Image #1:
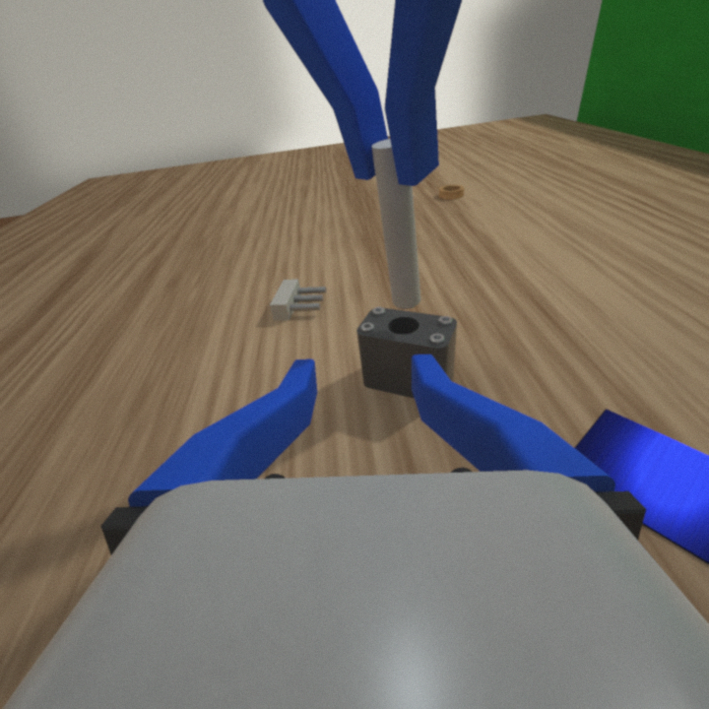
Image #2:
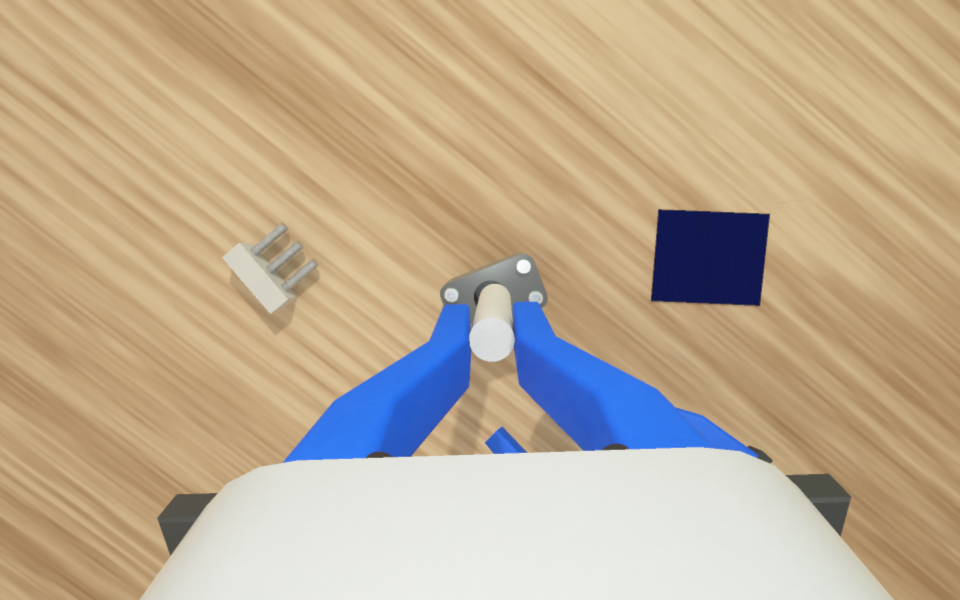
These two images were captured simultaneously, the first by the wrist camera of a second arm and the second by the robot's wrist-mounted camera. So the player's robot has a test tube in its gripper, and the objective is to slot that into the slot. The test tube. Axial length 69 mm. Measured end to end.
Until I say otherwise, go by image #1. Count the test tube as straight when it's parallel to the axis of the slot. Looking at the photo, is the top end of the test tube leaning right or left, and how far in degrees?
Left, 4°
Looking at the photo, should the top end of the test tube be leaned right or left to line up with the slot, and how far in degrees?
Right, 4°
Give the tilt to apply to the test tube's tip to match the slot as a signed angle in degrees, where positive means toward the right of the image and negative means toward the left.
-4°
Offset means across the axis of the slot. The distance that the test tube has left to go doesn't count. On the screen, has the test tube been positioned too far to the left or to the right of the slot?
It has been positioned too far to the right.
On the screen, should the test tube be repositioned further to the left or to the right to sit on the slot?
It should be repositioned further to the left.
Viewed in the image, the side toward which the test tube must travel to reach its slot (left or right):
Left
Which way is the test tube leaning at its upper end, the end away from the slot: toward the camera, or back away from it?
Toward the camera
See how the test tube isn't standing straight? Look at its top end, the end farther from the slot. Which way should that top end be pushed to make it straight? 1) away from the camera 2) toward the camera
1
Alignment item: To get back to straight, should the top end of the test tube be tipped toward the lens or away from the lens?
The top end should be tipped 2° away from the lens.
